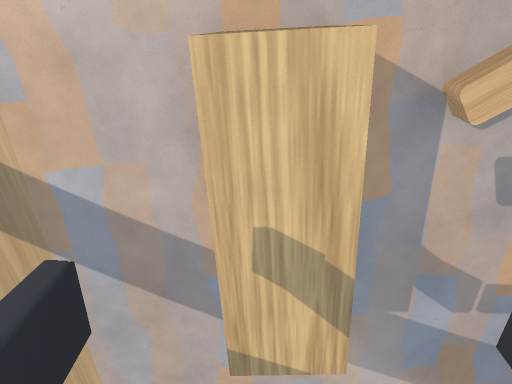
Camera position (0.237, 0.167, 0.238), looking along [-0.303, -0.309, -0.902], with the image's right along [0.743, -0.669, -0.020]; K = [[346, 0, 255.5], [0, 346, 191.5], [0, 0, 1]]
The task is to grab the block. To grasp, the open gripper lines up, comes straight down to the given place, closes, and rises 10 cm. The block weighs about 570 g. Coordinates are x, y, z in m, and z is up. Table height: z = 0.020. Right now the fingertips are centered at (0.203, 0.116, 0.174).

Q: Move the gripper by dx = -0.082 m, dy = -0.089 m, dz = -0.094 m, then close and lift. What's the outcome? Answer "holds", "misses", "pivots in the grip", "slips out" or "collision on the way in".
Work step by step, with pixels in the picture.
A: Open fingertips: (191, 339) and (353, 345)
Their height above the table: 0.060 m
Way in: clear.
Between the pads: nothing. They close 0.002 m to the side of it.
Answer: misses
